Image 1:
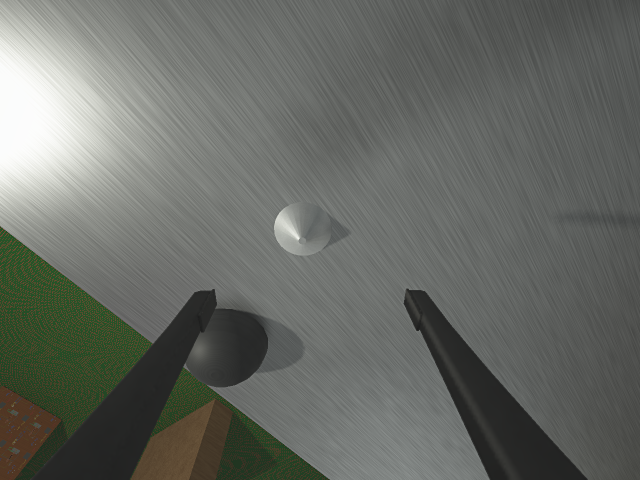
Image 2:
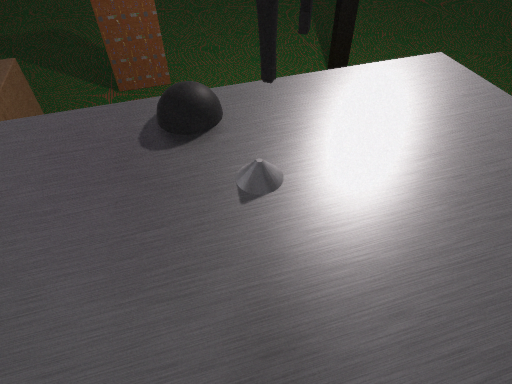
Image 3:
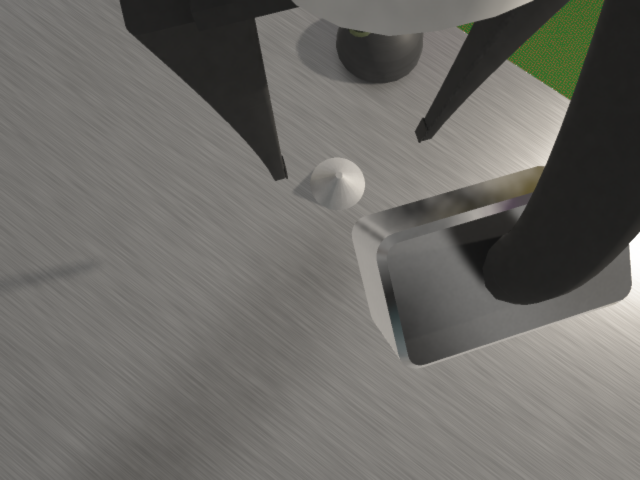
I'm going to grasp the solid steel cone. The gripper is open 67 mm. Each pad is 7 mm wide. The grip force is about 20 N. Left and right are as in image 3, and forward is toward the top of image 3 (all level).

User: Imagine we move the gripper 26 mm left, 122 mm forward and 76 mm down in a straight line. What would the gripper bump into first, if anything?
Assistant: Nothing
